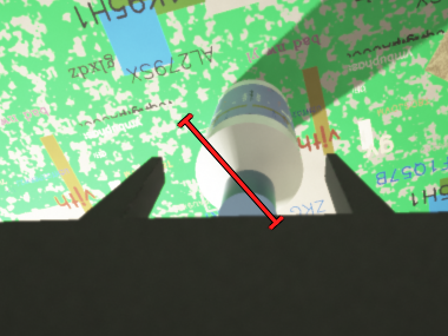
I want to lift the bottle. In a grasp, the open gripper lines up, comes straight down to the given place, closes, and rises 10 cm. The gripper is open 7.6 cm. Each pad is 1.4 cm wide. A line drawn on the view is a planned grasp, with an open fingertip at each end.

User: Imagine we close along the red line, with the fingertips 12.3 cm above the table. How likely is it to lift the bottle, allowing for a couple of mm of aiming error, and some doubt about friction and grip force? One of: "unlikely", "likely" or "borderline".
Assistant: likely
